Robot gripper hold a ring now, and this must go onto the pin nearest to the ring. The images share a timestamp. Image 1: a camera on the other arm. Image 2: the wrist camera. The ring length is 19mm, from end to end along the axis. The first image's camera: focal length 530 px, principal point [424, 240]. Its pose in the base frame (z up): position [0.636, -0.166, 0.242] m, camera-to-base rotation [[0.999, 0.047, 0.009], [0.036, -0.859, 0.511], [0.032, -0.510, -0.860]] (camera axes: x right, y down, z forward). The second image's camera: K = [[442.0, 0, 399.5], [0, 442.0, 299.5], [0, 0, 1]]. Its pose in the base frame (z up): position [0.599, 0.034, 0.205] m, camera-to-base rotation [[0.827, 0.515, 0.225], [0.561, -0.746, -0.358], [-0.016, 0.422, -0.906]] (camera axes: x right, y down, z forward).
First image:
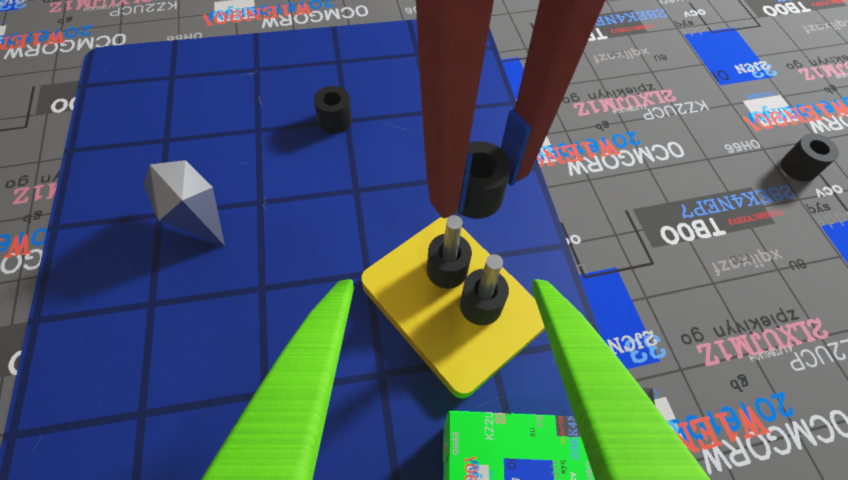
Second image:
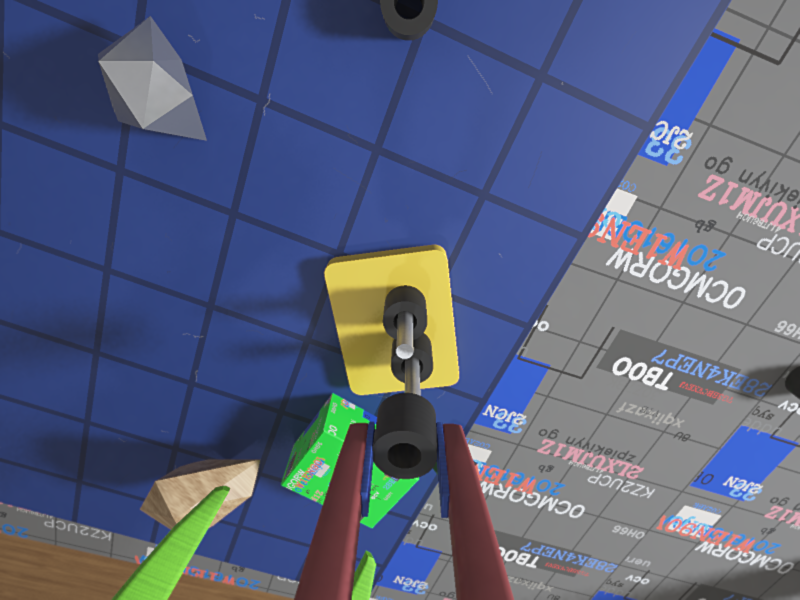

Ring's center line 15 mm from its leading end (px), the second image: [404, 447]

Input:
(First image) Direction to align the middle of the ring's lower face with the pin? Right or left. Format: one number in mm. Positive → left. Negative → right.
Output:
6

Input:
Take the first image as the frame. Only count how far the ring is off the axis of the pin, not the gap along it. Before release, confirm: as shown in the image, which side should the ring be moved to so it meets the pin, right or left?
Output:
Left
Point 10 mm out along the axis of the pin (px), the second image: [404, 365]
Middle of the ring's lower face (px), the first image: [475, 195]
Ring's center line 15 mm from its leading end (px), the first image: [479, 171]
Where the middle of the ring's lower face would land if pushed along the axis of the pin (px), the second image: [406, 369]
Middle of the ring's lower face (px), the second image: [406, 415]

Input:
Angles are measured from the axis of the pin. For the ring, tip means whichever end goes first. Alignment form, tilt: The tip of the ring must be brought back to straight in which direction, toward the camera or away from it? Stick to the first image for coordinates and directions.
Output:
The tip must be brought back 2° toward the camera.
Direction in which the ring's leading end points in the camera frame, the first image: [-0.01, 0.48, 0.88]
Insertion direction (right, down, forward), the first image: [-0.03, 0.51, 0.86]
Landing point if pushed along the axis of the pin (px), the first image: [467, 235]
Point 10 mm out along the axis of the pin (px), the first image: [456, 208]

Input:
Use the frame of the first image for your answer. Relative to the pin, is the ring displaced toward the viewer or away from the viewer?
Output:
Toward the viewer

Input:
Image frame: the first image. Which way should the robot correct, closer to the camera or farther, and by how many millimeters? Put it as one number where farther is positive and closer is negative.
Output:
+6 mm
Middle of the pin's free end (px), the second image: [404, 351]
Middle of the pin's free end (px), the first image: [454, 222]
